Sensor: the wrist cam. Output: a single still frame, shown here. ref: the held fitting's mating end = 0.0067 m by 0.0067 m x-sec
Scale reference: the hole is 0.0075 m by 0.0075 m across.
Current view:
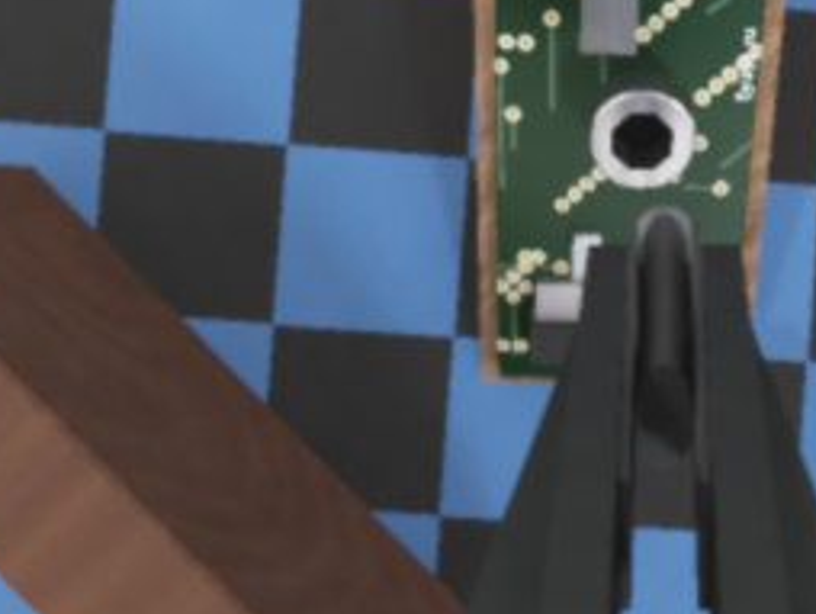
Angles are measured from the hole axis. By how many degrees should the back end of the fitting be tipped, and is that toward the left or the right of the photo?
2°, toward the right.

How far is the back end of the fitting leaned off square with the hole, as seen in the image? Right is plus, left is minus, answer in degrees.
-2°

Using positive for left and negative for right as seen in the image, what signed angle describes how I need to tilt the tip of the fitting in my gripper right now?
2°

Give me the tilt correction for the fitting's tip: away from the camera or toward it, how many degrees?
Away from the camera, 5°

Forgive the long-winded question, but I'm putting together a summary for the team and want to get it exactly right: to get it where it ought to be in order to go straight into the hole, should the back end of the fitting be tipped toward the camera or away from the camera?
Toward

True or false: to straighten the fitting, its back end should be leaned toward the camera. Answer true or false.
true

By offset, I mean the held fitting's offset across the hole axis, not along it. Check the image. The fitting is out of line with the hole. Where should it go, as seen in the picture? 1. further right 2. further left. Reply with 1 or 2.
2

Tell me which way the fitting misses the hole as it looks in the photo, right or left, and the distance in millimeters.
Right, 2.0 millimeters

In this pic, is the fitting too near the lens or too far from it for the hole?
Too far
